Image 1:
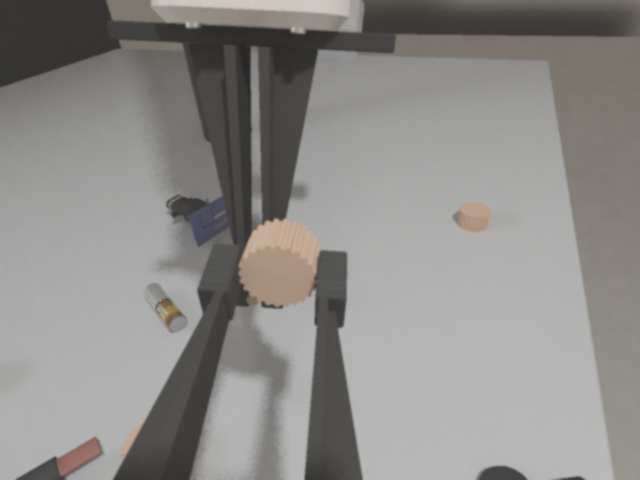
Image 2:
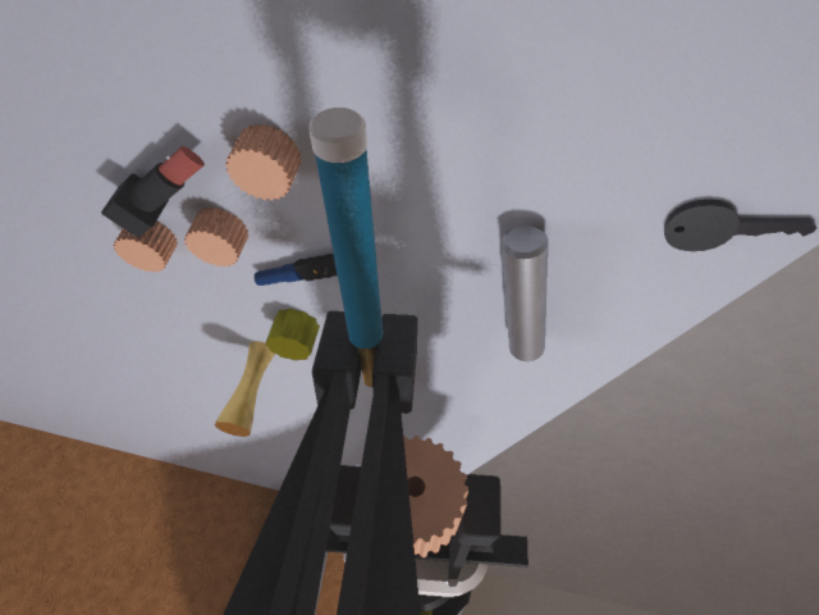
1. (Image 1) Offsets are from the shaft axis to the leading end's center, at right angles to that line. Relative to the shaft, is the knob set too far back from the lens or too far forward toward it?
Too far forward toward the lens, 32 mm.
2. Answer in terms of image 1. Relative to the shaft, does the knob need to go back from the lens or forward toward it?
Back from the lens, 32 mm.
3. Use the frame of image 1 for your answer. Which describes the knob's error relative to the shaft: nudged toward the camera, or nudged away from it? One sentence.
It's nudged toward the camera.
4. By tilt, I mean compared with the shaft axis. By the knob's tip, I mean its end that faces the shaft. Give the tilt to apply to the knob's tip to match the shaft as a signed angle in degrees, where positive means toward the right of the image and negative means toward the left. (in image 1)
-2°
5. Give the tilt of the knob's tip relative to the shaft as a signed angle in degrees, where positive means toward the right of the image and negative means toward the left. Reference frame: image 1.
+2°
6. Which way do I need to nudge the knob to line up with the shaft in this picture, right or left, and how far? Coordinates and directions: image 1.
Left, 8 mm
